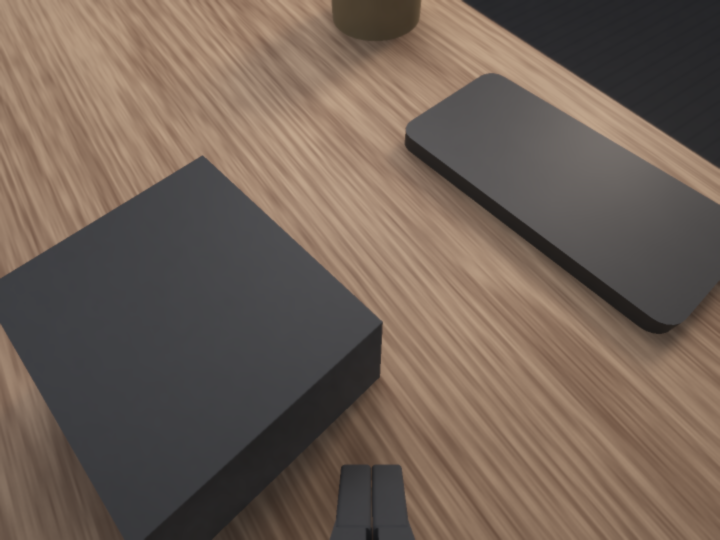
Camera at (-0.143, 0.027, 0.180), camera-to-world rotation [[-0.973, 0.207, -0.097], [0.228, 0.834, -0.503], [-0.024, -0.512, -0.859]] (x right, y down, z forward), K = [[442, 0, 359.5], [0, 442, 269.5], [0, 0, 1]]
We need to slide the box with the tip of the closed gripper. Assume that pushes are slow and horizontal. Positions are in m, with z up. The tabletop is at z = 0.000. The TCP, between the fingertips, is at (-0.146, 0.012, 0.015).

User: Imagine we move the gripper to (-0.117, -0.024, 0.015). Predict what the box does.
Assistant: It slides along with almost no turn.

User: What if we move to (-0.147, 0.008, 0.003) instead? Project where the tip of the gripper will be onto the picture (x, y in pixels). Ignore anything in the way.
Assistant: (371, 471)
